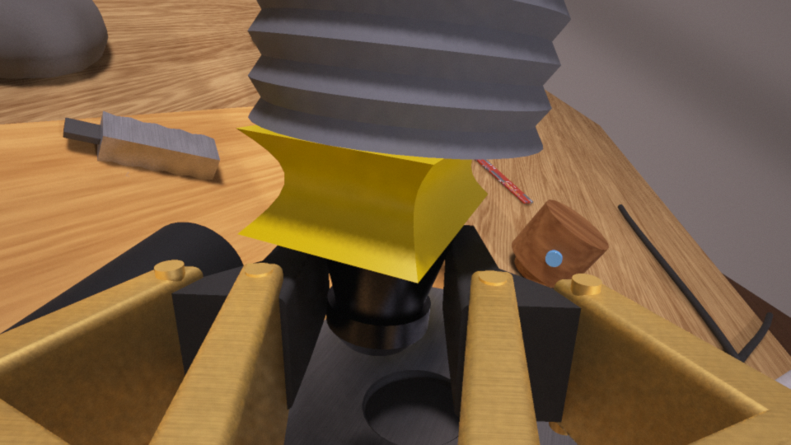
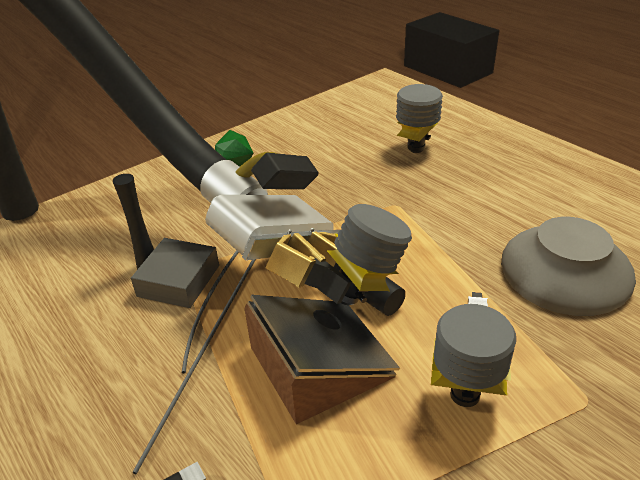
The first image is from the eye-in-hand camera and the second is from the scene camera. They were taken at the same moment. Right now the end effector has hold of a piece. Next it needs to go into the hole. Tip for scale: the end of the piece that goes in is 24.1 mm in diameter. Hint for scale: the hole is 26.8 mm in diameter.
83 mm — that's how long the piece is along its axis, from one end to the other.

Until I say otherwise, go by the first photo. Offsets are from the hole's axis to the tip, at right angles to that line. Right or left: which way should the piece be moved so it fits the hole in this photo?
right

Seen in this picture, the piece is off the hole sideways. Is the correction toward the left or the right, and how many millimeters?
Toward the right, 10.6 mm

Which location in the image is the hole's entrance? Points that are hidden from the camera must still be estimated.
[416, 404]

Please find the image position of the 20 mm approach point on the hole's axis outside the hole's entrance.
[419, 337]

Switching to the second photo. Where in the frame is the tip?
[344, 299]

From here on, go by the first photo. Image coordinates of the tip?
[375, 333]

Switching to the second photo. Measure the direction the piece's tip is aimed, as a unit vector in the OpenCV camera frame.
[-0.36, 0.83, 0.42]

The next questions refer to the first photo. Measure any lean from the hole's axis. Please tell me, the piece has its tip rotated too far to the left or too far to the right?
Too far to the left.

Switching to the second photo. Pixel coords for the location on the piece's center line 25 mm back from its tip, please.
[354, 276]

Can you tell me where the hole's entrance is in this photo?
[327, 319]

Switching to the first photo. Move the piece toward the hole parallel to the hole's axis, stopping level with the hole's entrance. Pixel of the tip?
[375, 403]

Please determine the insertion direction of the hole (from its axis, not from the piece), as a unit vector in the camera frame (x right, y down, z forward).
[-0.02, 0.94, 0.34]

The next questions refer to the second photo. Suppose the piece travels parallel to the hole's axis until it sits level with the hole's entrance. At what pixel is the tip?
[334, 317]

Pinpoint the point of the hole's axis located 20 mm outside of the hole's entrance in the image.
[337, 301]

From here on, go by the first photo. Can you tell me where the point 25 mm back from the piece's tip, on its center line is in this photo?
[385, 237]
